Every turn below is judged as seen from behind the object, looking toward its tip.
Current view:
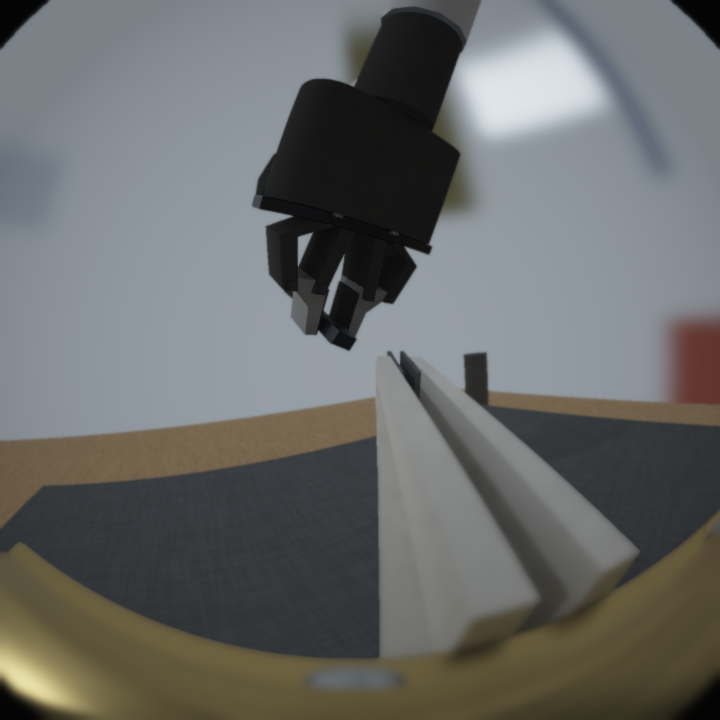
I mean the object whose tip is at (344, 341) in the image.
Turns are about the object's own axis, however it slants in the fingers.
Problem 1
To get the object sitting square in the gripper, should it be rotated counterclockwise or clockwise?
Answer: Clockwise
